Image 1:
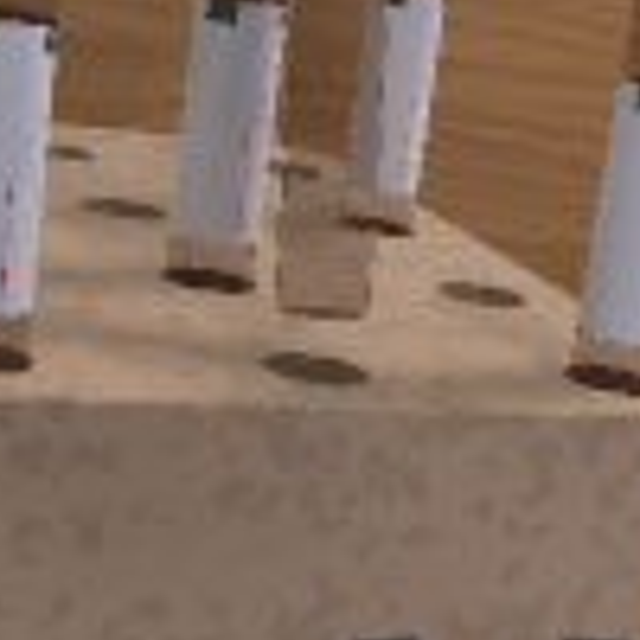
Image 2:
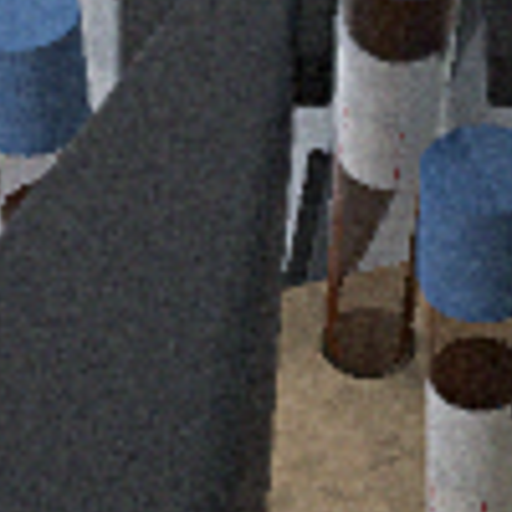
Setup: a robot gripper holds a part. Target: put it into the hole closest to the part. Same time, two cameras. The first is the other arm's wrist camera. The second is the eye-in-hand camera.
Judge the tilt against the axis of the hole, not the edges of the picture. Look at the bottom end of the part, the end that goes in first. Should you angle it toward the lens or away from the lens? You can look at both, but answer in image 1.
away
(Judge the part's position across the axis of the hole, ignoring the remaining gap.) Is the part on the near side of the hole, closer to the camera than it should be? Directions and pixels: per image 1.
No
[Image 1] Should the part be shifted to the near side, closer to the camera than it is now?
Yes
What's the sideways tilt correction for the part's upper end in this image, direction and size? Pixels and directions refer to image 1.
Right, 4°
